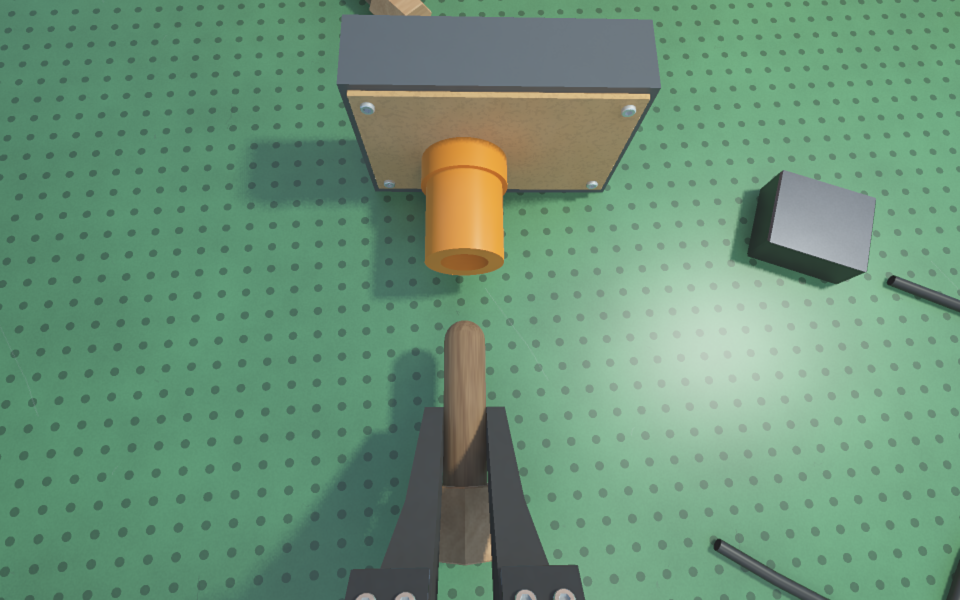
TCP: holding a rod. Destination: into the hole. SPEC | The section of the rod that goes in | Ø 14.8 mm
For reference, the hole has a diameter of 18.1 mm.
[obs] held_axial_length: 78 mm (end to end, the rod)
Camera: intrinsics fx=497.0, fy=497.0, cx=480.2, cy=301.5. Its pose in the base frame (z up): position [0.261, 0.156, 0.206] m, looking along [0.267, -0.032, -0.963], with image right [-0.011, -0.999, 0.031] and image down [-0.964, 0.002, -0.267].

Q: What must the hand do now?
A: It's lined up and straight, so guide it straight in.
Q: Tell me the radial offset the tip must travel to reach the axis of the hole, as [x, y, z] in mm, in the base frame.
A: [0.0, 0.0, 0.0]
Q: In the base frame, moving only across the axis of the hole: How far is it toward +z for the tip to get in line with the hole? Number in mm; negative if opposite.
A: 0.0
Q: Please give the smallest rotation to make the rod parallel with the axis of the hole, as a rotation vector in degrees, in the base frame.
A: [0, 0, 0]
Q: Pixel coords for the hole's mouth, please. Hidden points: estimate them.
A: (464, 262)
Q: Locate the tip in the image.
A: (464, 321)
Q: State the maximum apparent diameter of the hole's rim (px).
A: 48 px
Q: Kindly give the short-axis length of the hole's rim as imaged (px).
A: 16 px
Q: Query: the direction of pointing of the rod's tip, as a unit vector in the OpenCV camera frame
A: [-0.01, -0.96, 0.27]
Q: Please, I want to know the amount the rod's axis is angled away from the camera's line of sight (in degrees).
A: 77°
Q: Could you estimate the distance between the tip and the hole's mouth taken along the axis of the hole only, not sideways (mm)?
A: 22.6 mm
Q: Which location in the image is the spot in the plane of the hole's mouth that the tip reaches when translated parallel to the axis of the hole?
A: (464, 262)
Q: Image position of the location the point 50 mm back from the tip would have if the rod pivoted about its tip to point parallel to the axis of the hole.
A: (465, 465)
